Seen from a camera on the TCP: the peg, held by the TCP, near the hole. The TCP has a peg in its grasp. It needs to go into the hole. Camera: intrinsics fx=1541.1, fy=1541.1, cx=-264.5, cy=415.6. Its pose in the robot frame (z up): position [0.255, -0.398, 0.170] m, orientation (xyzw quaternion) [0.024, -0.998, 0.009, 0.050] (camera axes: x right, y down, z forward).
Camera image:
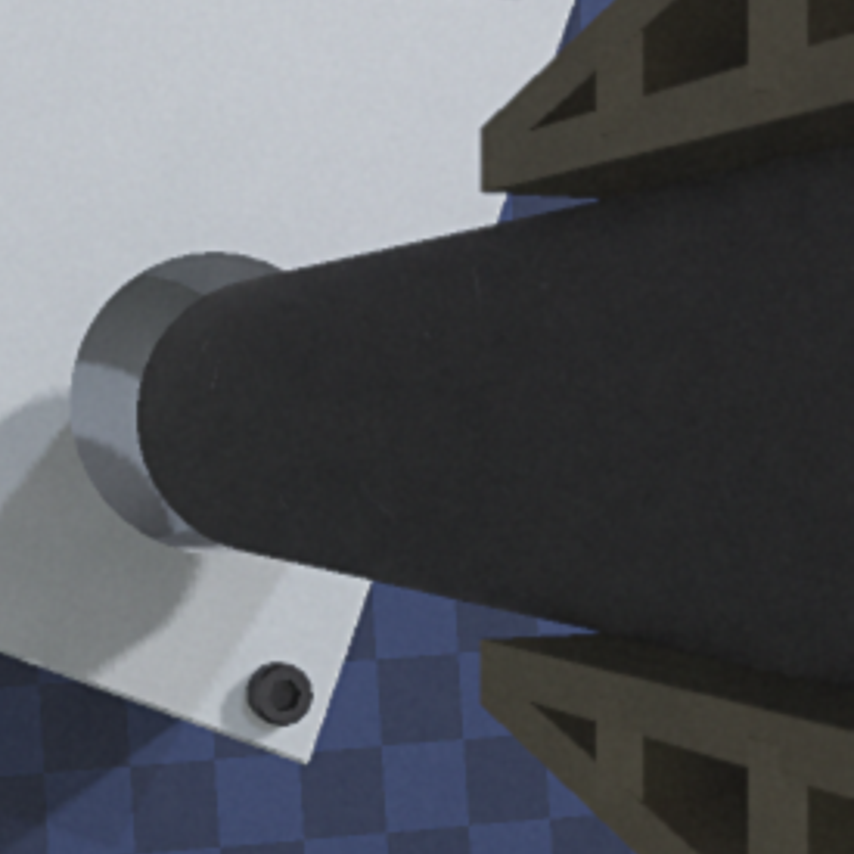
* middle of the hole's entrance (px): (216, 402)
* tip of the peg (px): (272, 416)
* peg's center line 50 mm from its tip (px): (628, 416)
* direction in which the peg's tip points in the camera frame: [-0.06, 0.00, 1.00]
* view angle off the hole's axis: 23°

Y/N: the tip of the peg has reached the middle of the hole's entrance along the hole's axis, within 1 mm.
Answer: no
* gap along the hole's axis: 8.6 mm
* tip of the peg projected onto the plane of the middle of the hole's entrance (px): (232, 417)
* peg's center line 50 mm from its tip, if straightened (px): (661, 403)
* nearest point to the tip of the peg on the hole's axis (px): (256, 400)

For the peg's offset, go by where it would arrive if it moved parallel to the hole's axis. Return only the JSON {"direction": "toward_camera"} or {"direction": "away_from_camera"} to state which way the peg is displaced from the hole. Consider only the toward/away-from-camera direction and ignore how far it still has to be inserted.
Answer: {"direction": "away_from_camera"}

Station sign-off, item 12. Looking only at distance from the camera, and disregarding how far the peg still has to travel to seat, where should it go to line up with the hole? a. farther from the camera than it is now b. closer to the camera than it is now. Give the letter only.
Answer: b

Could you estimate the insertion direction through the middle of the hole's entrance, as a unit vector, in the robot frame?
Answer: [0.00, 0.00, -1.00]

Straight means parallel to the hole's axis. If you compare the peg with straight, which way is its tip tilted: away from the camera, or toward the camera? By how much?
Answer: Away from the camera, 2 degrees

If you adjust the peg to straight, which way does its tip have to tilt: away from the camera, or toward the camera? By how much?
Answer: Toward the camera, 2 degrees

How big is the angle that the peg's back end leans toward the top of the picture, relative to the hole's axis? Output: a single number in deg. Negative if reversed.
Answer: -1

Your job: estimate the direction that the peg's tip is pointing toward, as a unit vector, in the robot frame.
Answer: [-0.04, -0.02, -1.00]

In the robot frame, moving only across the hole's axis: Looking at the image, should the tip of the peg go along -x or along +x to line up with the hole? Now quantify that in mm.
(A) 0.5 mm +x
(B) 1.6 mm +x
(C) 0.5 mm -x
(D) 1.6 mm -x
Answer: B
